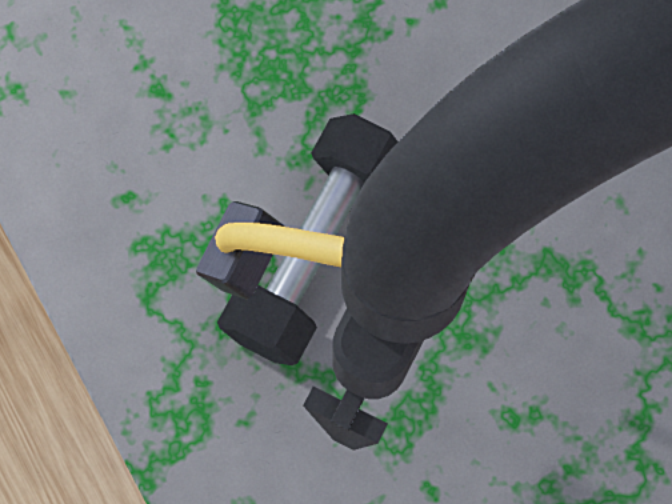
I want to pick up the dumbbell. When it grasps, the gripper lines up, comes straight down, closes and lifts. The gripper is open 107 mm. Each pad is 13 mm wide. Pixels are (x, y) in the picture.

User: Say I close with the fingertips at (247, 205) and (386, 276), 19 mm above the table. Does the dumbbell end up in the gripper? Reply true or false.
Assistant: true
